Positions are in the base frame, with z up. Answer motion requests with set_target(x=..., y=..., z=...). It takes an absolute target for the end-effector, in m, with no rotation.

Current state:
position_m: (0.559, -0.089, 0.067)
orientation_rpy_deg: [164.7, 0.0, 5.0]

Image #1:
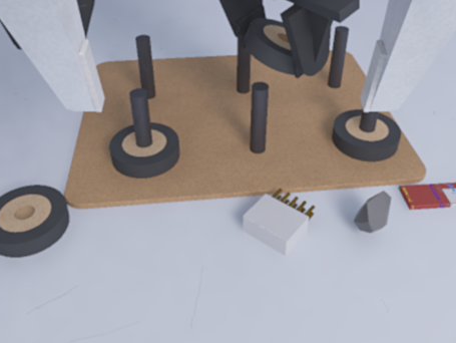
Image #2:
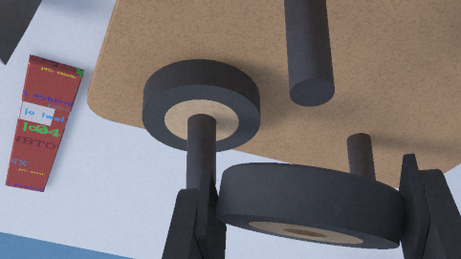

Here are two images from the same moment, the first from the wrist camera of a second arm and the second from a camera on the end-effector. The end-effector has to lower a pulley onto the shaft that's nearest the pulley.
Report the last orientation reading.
[164.7, 0.0, 5.0]
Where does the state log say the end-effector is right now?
(0.559, -0.089, 0.067)
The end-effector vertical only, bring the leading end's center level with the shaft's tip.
set_target(x=0.559, y=-0.089, z=0.050)
